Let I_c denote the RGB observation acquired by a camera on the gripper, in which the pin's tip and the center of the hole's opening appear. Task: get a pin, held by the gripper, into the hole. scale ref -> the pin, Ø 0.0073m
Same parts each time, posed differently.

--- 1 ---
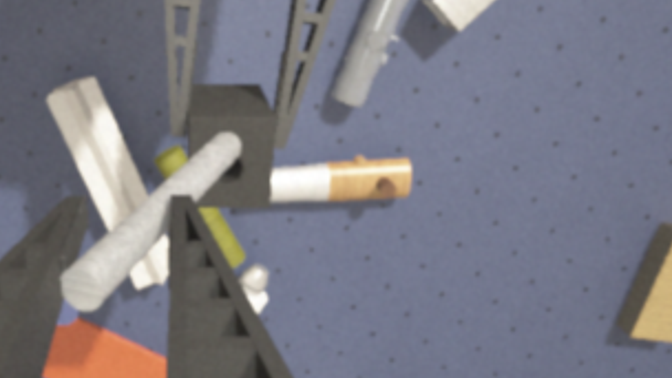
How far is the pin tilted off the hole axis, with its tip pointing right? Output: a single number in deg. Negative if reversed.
21
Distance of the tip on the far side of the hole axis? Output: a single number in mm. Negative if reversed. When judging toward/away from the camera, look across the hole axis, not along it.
-6.6
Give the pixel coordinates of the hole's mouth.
(226, 169)
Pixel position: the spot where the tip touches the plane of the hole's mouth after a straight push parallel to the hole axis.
(226, 144)
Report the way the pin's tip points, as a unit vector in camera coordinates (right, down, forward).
[0.37, -0.36, 0.86]

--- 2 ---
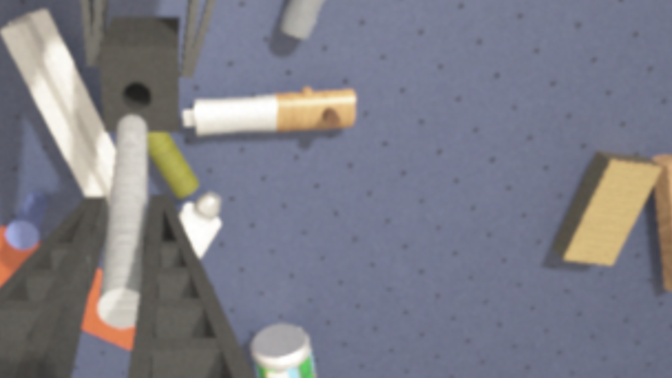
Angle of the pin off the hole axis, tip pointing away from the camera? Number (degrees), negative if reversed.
1
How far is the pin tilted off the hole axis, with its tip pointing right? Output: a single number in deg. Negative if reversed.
-3
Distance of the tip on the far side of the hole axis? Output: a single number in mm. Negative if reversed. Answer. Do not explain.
1.6
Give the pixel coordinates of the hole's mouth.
(136, 97)
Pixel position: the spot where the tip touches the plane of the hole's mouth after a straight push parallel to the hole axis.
(136, 103)
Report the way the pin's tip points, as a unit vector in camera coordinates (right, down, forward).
[-0.04, -0.46, 0.89]

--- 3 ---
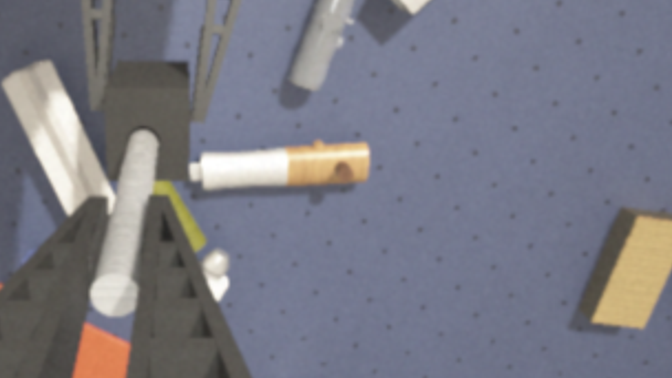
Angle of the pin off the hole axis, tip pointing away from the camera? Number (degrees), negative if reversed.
0
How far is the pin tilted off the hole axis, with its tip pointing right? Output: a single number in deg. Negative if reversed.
0
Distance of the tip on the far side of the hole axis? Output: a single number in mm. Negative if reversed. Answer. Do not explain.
0.0
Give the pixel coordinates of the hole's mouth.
(143, 143)
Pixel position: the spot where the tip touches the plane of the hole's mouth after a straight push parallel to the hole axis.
(143, 143)
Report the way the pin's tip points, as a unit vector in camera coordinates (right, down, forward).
[0.01, -0.38, 0.92]

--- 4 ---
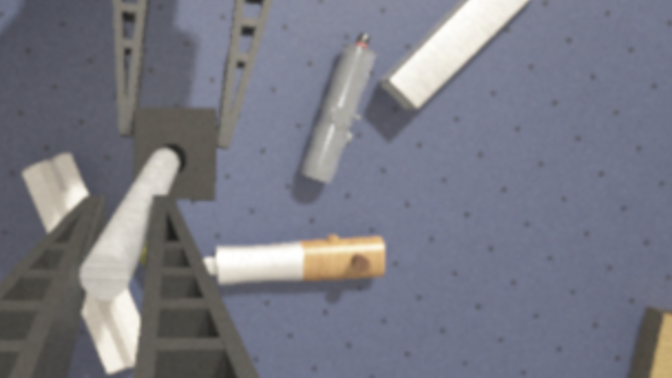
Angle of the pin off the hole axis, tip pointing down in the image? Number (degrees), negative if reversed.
-8
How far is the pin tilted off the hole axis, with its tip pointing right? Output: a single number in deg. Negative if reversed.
5
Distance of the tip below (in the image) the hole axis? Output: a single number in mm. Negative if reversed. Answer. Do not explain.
0.5
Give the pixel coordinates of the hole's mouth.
(170, 160)
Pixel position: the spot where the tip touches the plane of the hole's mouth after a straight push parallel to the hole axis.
(164, 162)
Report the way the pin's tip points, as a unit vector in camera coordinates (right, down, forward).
[0.10, -0.28, 0.95]

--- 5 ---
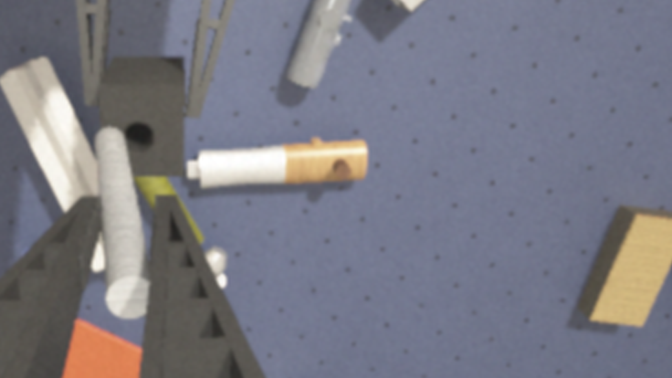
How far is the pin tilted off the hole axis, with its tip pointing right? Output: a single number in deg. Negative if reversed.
-8
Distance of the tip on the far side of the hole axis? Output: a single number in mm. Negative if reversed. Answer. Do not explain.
2.5
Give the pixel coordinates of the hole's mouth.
(138, 138)
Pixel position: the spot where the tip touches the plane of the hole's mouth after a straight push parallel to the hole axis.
(110, 140)
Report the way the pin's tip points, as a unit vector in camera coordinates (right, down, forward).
[-0.14, -0.40, 0.91]

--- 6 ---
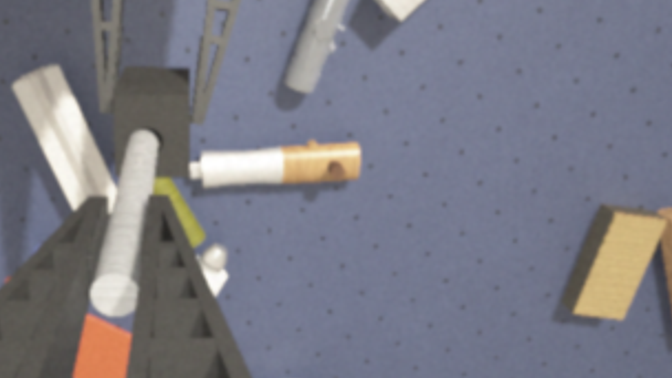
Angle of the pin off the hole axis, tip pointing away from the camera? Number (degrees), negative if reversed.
0
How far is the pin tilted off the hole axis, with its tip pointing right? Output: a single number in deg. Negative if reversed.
0
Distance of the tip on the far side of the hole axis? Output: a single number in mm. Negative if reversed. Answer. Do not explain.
-5.1
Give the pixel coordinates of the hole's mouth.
(148, 142)
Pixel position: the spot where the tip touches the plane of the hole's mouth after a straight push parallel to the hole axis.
(146, 124)
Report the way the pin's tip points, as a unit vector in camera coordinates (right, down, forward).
[0.01, -0.38, 0.92]

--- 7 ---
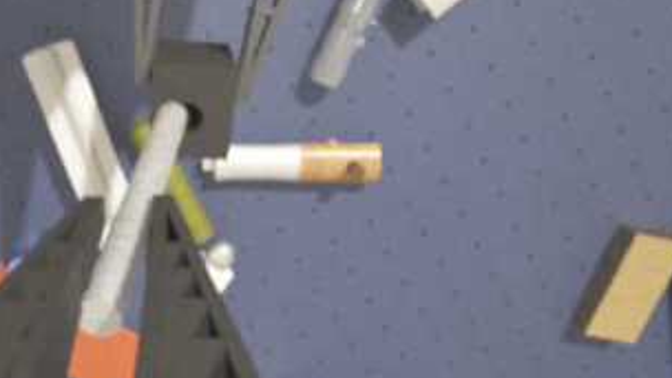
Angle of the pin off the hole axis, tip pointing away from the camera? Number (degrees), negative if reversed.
-10
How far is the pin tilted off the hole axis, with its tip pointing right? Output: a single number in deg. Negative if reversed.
8
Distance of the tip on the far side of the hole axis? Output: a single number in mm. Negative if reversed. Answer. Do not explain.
-2.0
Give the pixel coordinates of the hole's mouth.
(186, 119)
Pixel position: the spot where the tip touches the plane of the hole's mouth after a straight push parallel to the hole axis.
(172, 111)
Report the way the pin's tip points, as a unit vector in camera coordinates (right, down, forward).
[0.15, -0.53, 0.84]

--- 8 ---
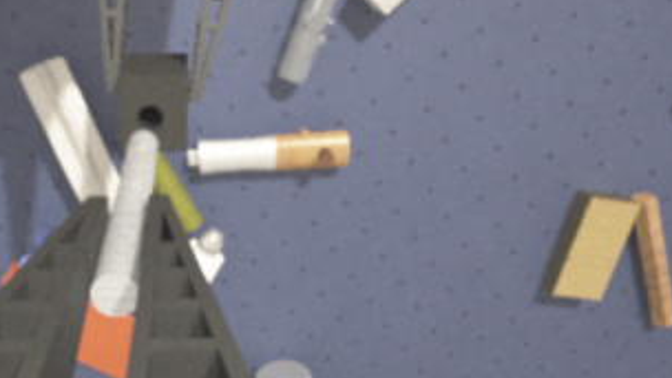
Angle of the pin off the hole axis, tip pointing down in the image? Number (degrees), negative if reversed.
0
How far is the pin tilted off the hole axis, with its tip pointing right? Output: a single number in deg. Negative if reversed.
0
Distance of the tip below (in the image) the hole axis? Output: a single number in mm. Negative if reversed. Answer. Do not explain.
-4.0
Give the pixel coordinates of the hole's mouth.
(150, 118)
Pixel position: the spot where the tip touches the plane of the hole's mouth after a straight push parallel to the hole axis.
(149, 106)
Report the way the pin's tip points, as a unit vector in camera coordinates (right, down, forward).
[0.01, -0.38, 0.92]
